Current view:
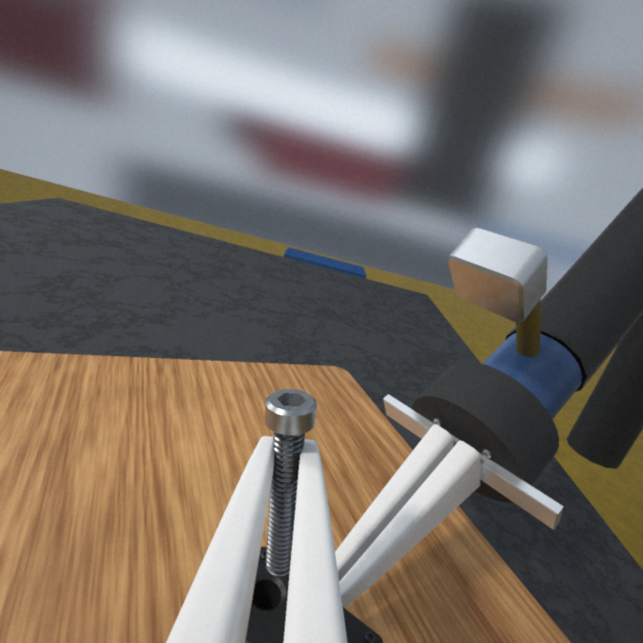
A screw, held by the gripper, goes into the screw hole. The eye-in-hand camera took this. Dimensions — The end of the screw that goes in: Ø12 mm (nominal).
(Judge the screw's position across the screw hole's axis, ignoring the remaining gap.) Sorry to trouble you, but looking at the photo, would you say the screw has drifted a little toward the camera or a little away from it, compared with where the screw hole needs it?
away
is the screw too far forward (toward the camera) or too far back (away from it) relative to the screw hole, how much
too far back, 3.8 mm
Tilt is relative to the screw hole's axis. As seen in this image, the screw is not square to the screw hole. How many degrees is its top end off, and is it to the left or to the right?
10 degrees, to the left
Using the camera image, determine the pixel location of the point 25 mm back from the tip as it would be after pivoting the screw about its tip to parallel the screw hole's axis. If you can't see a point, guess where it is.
(293, 520)
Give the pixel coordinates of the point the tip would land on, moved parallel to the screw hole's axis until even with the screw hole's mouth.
(273, 584)
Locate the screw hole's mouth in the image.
(266, 591)
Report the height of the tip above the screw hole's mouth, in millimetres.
11.9 mm
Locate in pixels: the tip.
(279, 565)
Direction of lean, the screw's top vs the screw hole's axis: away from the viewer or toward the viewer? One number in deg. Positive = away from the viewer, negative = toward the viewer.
1
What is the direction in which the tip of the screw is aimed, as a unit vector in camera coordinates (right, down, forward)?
[-0.09, 0.95, 0.31]
